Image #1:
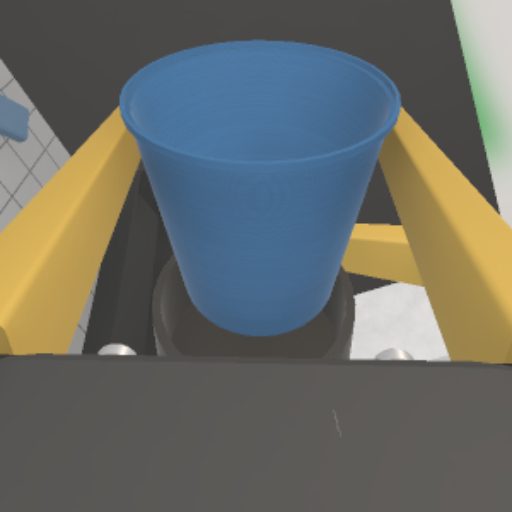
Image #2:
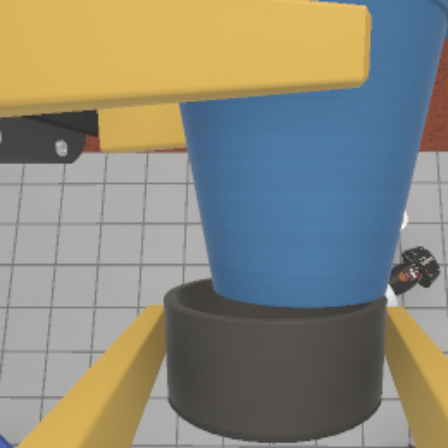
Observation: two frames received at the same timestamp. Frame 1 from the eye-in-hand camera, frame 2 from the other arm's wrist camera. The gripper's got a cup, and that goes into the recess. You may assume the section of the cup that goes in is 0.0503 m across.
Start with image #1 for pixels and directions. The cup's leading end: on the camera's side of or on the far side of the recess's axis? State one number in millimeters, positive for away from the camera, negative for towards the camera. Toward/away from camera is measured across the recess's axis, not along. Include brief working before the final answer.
Image #1: leading end at (259, 268), recess at (253, 290)
Image #2: leading end at (299, 286), recess at (275, 292)
Let g be the gap along the axis, d the offset away from image #1's camera, and s the offset to the right in image #1
s ≈ 2.0 mm
In image #1 it looks 6.9 mm out along the axis: 0.65 g + 0.76 d - 0.01 s = 6.9
In image #2 it looks 1.7 mm out along the axis: 0.98 g - 0.01 d - 0.21 s = 1.7
Solving: g = 2.2 mm, d = 7.2 mm
=> +7.2
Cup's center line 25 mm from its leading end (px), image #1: (259, 210)
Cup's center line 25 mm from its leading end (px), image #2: (300, 200)
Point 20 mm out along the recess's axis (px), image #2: (275, 225)
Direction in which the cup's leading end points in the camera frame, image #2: [0.00, 0.98, 0.20]
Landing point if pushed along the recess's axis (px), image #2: (299, 294)
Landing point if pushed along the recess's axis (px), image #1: (259, 273)
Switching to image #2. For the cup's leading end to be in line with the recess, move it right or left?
Left
